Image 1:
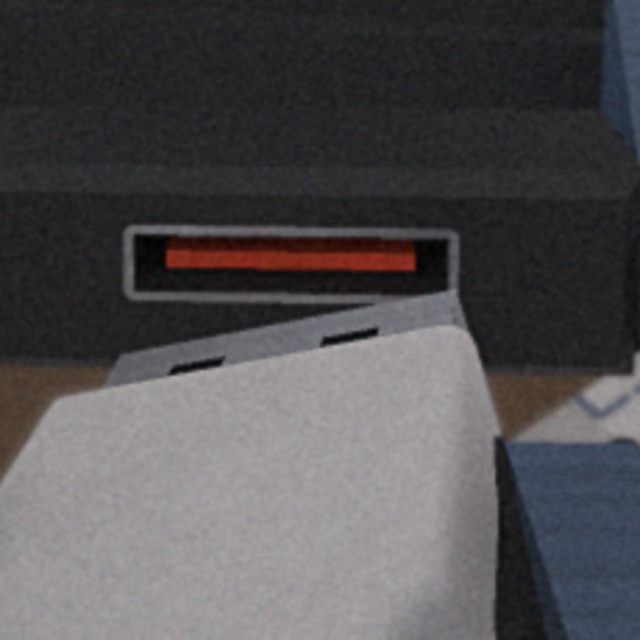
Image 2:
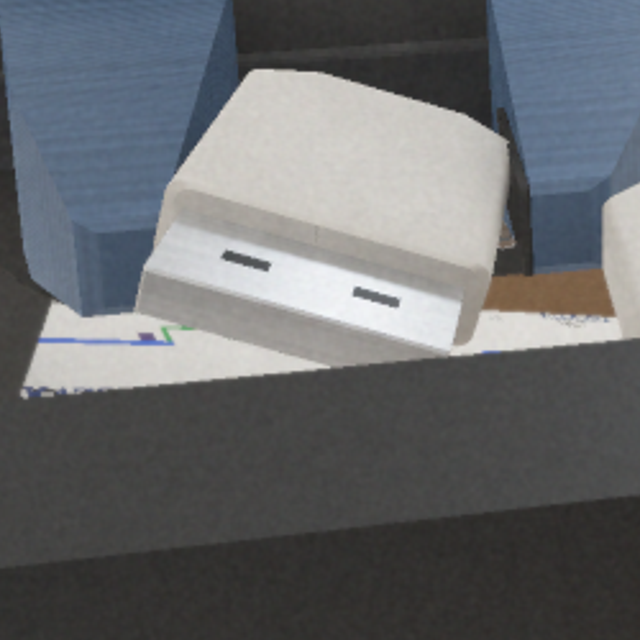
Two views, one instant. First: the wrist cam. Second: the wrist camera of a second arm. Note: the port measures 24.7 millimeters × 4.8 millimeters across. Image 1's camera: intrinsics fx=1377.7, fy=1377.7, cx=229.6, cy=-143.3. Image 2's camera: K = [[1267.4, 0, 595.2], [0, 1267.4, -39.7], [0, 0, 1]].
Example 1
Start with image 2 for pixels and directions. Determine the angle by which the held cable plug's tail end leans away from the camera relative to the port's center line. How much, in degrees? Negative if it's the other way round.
-2

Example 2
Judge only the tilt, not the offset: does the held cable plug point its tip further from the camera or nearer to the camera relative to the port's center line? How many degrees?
further, 2°

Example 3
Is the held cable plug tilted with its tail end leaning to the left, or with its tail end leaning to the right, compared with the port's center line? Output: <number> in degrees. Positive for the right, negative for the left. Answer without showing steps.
10

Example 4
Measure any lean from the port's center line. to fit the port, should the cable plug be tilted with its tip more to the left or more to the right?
right

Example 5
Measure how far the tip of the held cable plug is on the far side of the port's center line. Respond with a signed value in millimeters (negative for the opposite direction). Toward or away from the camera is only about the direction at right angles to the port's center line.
0.0

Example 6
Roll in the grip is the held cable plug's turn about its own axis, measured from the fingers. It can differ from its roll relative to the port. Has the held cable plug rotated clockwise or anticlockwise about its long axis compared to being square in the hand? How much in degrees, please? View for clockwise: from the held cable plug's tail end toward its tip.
anticlockwise, 18°

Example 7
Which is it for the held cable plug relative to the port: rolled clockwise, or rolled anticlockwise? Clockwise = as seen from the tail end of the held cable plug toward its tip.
anticlockwise
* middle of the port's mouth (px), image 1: (290, 264)
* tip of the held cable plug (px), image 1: (292, 351)
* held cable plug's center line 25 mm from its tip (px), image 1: (209, 589)
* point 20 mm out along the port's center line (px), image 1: (294, 403)
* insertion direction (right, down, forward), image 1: [0.03, -0.15, 0.99]
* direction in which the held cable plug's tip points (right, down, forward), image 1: [0.22, -0.14, 0.97]
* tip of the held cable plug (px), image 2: (291, 333)
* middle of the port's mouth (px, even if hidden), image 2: (276, 451)
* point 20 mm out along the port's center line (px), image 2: (297, 286)
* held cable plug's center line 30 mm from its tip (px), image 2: (370, 151)
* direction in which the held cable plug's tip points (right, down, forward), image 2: [-0.04, 0.33, -0.94]
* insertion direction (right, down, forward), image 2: [0.15, 0.32, -0.94]
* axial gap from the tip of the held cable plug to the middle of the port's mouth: 13.4 mm
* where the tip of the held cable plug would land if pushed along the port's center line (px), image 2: (276, 451)
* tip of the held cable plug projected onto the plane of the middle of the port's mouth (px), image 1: (290, 264)
